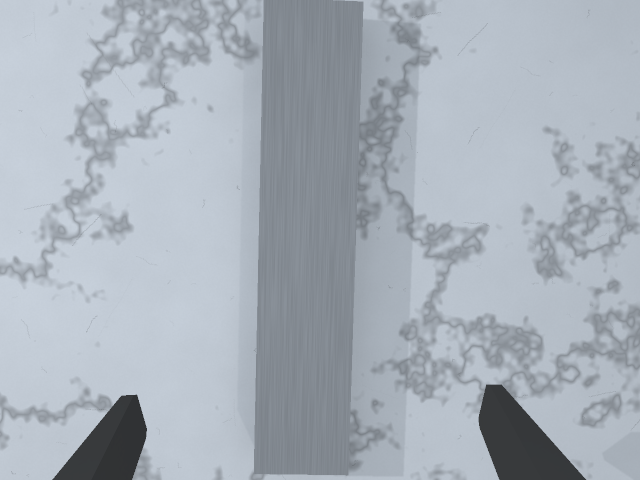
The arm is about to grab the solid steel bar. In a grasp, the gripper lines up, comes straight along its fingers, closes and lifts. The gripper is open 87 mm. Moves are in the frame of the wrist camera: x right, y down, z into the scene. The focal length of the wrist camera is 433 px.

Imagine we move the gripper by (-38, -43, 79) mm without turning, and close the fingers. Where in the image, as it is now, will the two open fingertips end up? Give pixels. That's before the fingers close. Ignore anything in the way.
(130, 241) and (329, 237)

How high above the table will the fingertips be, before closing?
12 mm

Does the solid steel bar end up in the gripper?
No.

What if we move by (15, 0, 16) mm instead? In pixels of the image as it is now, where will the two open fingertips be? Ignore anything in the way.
(217, 390) and (513, 381)

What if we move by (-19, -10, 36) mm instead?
(130, 340) and (387, 334)

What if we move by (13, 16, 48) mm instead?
(231, 402) and (467, 395)
